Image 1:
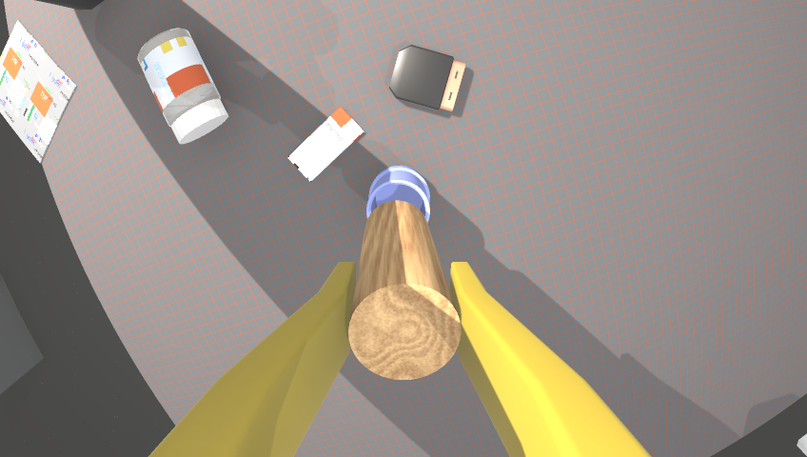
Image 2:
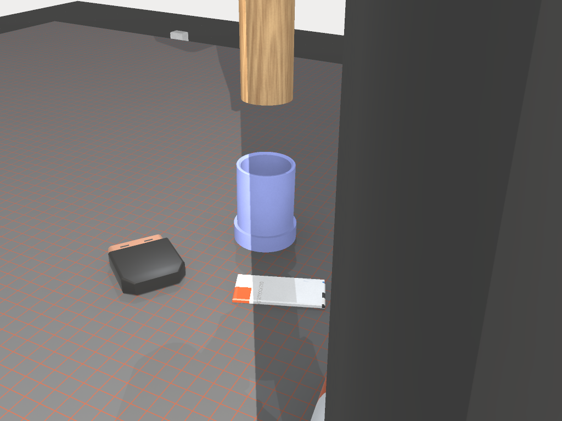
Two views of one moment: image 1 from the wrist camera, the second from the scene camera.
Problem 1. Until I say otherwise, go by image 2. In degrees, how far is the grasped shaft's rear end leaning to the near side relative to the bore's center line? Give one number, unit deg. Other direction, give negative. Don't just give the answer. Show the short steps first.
If it were straight, the grasped shaft would be seen about 71° from end-on
It's seen about 74° from end-on
Its rear end leans 74 - 71 = 3° to the far side, so its leading end points to the near side
Answer: -3
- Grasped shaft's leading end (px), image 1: (396, 231)
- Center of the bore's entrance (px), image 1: (398, 211)
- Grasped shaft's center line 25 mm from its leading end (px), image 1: (398, 249)
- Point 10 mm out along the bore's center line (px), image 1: (397, 215)
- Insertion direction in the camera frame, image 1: [0.00, -0.26, 0.97]
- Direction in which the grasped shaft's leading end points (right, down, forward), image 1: [-0.04, -0.28, 0.96]
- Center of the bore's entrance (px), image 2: (266, 163)
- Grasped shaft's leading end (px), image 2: (266, 97)
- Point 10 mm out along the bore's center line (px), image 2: (266, 147)
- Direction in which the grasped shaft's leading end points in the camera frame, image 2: [-0.01, 0.89, 0.45]
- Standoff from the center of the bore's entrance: 40.1 mm
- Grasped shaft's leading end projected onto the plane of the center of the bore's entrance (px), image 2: (266, 163)
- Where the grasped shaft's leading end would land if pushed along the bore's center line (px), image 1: (398, 211)
